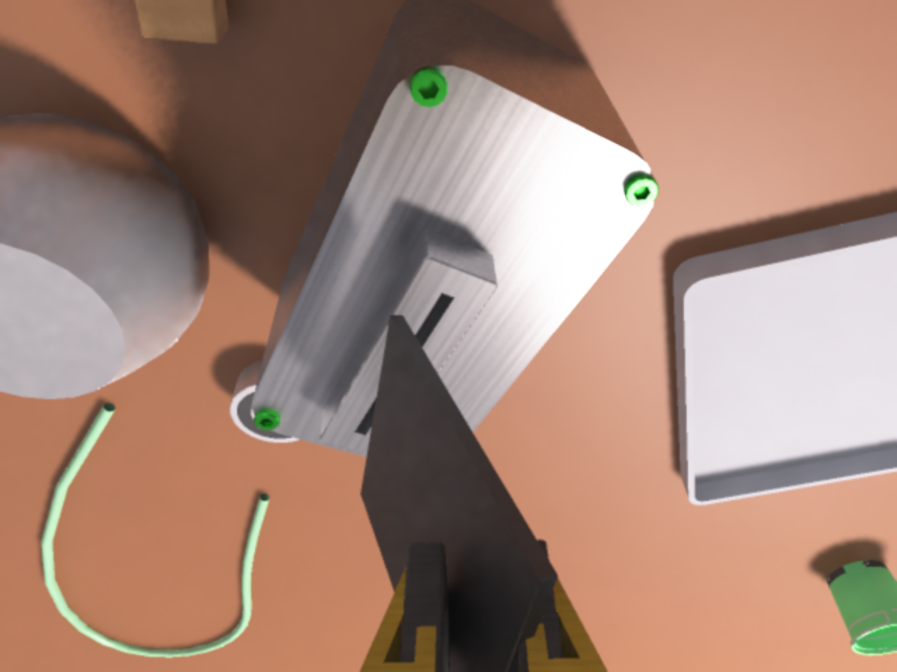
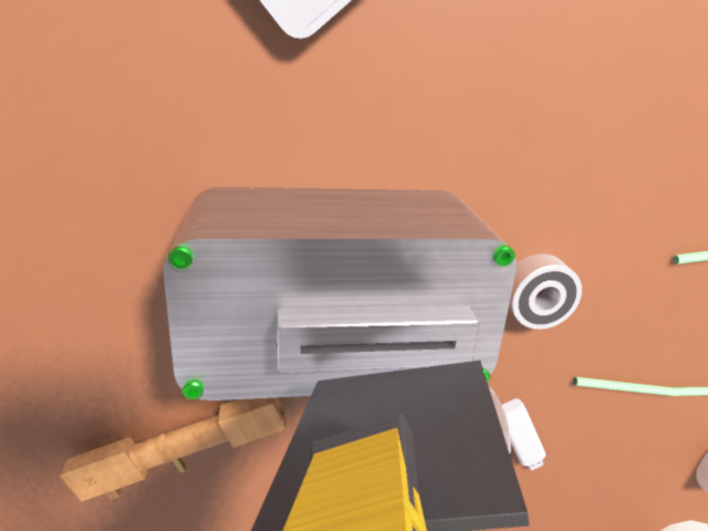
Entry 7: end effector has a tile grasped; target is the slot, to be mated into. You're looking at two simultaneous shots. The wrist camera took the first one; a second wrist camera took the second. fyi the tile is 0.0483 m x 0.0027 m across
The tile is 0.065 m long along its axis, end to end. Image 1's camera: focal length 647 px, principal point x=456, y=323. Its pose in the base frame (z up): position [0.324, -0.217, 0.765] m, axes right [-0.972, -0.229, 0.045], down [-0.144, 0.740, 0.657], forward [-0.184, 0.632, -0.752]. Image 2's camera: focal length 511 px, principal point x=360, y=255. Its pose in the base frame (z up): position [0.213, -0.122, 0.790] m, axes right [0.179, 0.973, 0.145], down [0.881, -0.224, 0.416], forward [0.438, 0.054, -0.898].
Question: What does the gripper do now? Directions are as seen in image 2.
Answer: Swing the tile's rear end 10° right and 18° away from the camera, pivoting on its leading end. Twist it 14° clockwise, as seen from its rear end. Shift the tile 2.6 mm left and 4.0 mm towards the camera. Then slide it straight in.

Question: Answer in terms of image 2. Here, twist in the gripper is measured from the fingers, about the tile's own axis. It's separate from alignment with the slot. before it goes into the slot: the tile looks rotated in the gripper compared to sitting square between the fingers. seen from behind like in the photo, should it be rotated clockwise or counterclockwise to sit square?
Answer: counterclockwise

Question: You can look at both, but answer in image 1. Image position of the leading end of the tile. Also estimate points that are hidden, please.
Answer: x=379, y=410

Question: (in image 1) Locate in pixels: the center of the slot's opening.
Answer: x=399, y=371

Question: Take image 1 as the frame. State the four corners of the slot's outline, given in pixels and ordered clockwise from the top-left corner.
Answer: x=441, y=292, x=454, y=297, x=365, y=435, x=354, y=432

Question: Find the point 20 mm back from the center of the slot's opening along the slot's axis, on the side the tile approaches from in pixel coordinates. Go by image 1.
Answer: x=397, y=441

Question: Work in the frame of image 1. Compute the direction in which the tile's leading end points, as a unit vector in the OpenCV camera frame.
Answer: [-0.36, -0.51, 0.78]

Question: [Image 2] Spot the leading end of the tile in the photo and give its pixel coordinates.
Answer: x=398, y=374

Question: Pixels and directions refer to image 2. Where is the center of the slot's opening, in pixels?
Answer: x=380, y=347

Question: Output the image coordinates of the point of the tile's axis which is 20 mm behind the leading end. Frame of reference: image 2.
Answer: x=395, y=406

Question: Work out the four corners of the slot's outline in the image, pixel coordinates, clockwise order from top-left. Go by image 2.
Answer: x=300, y=345, x=456, y=340, x=455, y=348, x=300, y=354

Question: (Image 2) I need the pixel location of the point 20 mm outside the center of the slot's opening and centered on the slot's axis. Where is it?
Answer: x=393, y=389

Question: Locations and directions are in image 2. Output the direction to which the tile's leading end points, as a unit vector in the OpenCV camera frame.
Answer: [0.11, -0.19, 0.98]

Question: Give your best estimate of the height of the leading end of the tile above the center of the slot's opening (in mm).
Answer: 9.9 mm

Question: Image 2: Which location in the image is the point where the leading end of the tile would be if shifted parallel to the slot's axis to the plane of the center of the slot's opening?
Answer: x=391, y=354

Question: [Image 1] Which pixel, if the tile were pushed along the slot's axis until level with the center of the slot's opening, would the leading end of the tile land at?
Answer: x=381, y=377

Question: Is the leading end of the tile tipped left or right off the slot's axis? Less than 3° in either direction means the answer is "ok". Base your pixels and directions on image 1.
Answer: Left
